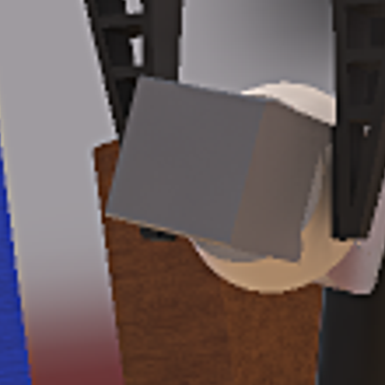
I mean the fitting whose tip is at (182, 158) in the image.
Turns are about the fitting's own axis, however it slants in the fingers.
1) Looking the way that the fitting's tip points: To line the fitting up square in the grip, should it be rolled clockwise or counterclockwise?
clockwise
